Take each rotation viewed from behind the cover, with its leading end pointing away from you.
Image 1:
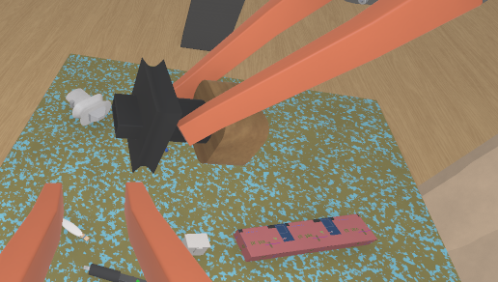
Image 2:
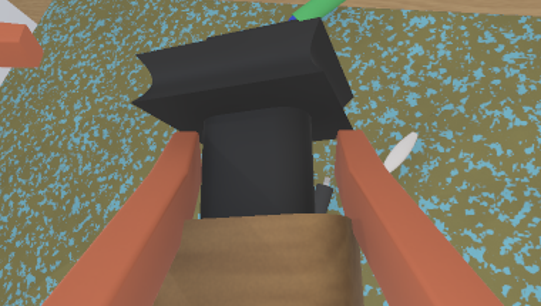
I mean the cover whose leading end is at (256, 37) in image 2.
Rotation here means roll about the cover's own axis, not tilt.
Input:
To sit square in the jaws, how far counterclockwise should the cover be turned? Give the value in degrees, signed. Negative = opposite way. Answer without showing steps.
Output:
-19

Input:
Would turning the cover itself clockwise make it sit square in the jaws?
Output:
yes
